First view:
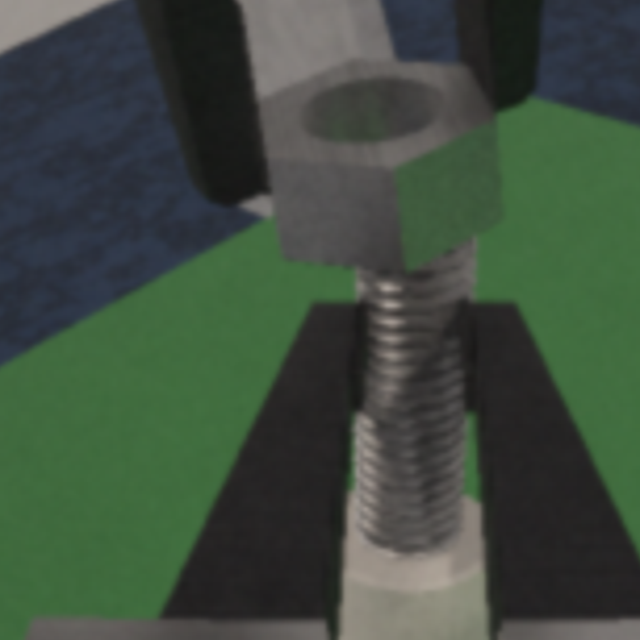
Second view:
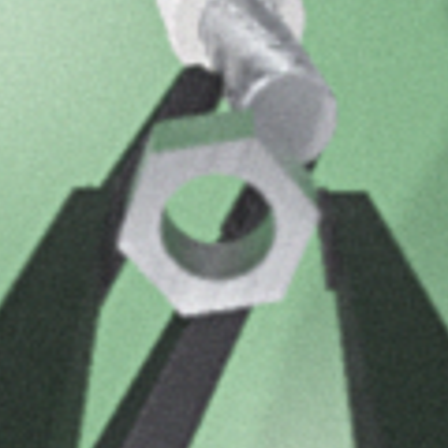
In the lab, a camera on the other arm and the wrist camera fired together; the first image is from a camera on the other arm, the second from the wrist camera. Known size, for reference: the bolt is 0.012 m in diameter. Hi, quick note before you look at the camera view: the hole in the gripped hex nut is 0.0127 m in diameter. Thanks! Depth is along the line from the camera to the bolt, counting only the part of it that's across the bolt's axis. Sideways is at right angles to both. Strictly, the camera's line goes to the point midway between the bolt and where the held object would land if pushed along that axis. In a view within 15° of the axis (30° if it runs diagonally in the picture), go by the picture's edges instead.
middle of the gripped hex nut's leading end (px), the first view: (383, 211)
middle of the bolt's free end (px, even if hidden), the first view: (418, 175)
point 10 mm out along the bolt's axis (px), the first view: (421, 78)
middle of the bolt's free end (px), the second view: (289, 120)
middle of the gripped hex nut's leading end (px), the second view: (218, 192)
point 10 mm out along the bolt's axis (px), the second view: (305, 151)
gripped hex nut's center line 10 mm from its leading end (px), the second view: (217, 228)
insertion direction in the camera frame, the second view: [-0.16, -0.40, 0.90]
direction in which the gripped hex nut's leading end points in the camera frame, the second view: [-0.02, -0.40, 0.92]
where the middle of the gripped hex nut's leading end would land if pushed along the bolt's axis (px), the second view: (216, 187)
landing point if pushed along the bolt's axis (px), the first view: (383, 227)
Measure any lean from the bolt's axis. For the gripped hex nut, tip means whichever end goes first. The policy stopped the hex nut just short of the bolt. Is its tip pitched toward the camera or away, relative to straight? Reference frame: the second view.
Its tip is pitched away from the camera.
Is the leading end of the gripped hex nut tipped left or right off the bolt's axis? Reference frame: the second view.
right
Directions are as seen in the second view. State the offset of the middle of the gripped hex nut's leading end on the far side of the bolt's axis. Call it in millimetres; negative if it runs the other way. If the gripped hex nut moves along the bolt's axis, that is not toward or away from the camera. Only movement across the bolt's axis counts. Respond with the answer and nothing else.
4.1
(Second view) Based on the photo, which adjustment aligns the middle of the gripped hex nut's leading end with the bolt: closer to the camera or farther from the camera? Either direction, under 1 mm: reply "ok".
closer
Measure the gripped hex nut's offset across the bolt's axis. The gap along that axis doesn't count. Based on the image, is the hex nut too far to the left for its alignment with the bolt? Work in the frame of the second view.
Yes
